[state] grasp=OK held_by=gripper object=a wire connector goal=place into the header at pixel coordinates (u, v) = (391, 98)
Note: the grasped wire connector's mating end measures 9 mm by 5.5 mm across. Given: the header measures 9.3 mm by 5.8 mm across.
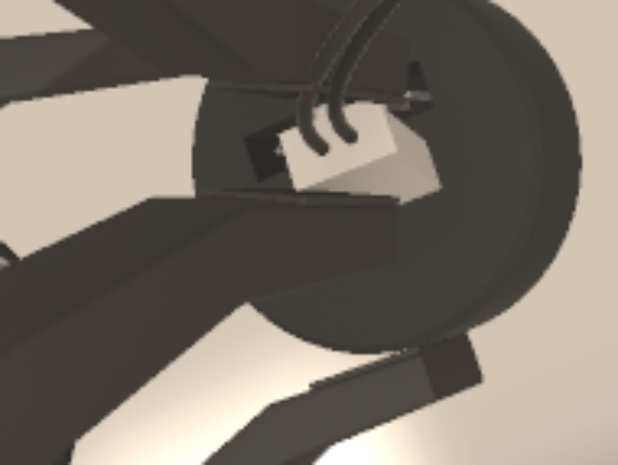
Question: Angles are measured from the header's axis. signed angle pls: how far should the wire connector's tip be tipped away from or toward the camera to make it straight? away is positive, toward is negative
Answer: -6.5°
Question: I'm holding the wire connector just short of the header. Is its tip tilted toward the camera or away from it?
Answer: Away from the camera.
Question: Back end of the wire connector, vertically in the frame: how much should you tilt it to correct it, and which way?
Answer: 11.3°, down
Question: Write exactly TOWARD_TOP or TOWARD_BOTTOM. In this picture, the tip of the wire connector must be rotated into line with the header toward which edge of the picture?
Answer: TOWARD_TOP
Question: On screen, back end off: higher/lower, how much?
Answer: Higher, 11.3°
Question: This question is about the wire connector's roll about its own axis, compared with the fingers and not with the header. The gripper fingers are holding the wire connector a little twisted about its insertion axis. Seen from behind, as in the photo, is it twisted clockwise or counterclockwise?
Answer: Counterclockwise
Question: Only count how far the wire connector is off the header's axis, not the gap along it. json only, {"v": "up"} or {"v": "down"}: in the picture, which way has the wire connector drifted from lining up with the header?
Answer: {"v": "down"}
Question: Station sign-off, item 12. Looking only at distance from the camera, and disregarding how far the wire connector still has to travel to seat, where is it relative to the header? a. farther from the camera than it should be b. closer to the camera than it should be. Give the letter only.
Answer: b
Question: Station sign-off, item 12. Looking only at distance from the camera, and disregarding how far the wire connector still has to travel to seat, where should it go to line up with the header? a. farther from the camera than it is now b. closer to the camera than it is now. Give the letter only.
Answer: a
